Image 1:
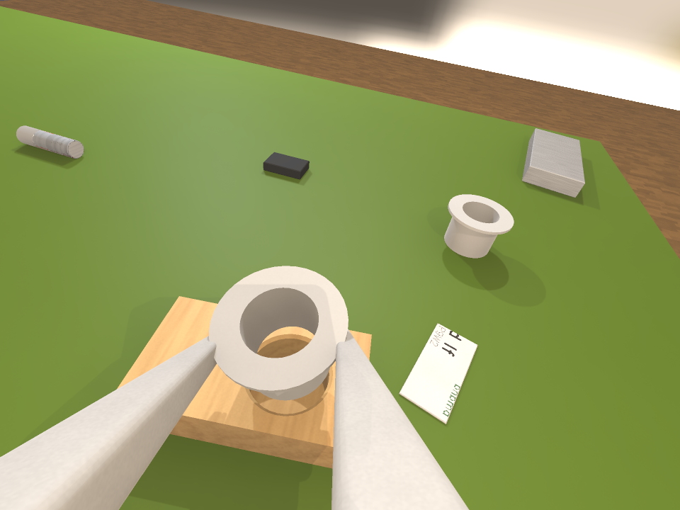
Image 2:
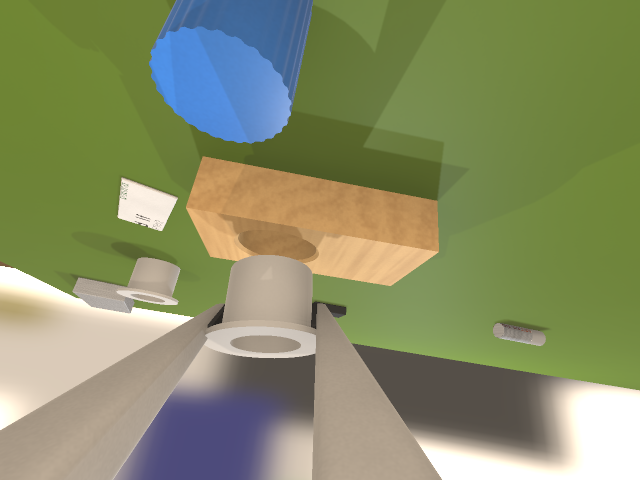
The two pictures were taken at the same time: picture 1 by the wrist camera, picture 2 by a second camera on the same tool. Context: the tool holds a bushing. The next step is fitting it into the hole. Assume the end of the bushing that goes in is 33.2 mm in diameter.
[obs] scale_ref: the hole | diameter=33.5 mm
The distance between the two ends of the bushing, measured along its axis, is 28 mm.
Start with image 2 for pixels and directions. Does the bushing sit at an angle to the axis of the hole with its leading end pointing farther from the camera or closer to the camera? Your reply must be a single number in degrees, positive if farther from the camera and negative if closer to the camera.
10
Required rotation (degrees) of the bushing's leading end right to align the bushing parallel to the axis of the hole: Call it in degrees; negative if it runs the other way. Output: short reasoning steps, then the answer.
Leading end at (272, 274)
20 mm back along its center line: (268, 322)
If it were straight, that would be at (262, 324)
The difference has a component of 4.7 px right
At about 2.64 px/mm, that's 4.7 / 2.64 = 1.8 mm
Its back end leans asin(1.8 / 20) = 5° that way, so its leading end points left
Answer: 5
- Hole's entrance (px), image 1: (289, 371)
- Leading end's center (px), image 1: (289, 356)
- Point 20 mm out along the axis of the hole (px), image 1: (290, 343)
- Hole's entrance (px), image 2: (276, 248)
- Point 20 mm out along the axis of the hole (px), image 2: (268, 294)
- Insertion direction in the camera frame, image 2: [0.12, -0.91, 0.40]
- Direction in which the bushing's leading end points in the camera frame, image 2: [0.00, -0.85, 0.53]
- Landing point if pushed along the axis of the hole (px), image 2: (277, 248)
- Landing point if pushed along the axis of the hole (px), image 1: (288, 371)
